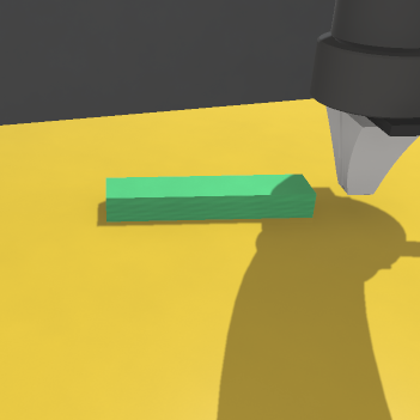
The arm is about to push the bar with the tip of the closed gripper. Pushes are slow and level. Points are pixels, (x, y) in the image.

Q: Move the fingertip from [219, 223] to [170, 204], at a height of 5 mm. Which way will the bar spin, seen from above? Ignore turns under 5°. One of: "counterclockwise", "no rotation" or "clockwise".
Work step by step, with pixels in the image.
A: In the image, it goes mostly left.
The center of mass is at [207, 197].
The push's line passes below the center of mass.
Pushing left, below the center of mass, turns it clockwise.
Answer: clockwise
